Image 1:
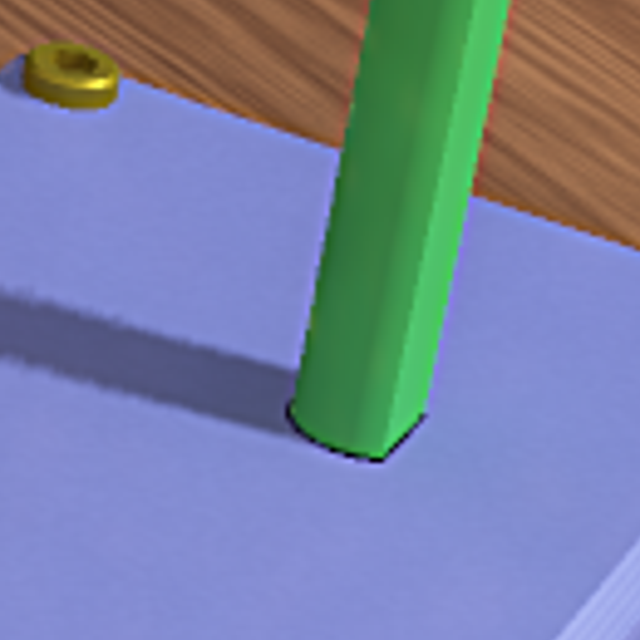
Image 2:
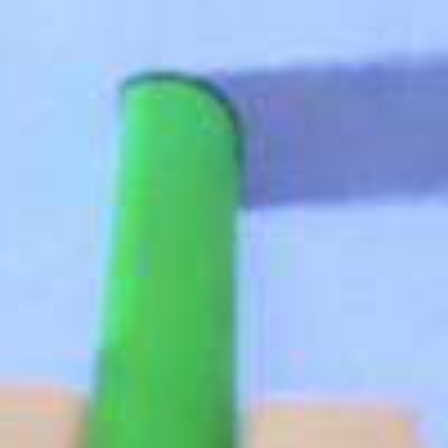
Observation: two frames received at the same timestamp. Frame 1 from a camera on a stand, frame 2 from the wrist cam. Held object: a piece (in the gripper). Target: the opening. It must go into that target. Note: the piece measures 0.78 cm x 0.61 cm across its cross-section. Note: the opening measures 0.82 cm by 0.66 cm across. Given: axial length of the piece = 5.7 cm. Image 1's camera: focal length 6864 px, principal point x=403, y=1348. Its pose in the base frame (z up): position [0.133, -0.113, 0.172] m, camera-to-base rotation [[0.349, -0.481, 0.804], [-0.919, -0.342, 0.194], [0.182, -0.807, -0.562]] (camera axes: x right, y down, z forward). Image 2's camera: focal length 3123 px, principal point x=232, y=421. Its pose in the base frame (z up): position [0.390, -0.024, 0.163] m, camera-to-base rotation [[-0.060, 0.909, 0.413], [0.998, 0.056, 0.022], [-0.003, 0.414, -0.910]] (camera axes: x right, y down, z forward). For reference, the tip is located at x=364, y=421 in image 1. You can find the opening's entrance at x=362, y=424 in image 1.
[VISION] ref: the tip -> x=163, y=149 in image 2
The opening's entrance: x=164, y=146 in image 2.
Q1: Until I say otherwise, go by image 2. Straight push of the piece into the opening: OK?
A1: Yes. It's lined up and straight, so push it straight in.
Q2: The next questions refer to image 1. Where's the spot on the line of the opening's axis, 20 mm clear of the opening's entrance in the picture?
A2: x=433, y=76
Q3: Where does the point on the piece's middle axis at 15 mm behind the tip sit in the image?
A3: x=416, y=162
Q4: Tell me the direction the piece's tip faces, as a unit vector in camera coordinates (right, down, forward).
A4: [-0.18, 0.81, 0.56]
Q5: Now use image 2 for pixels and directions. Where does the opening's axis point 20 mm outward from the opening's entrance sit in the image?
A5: x=154, y=290
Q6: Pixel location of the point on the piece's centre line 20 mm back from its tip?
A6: x=153, y=292
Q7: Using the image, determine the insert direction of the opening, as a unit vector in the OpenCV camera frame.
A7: [0.00, -0.41, 0.91]
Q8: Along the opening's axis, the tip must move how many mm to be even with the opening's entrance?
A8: 0.2 mm
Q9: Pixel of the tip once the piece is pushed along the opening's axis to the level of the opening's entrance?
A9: x=163, y=148
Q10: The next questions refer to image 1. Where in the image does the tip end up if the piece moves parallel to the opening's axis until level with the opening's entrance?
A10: x=363, y=423
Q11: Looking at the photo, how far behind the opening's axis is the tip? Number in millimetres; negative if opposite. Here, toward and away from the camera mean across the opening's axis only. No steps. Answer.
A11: 0.1
